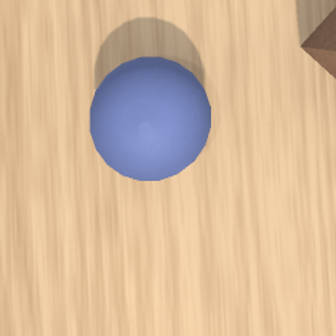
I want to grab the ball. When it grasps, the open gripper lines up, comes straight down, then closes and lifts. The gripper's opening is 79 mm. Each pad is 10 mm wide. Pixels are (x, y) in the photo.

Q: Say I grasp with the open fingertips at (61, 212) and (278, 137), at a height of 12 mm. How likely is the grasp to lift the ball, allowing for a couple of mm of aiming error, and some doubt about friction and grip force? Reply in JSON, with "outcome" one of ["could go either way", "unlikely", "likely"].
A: {"outcome": "unlikely"}
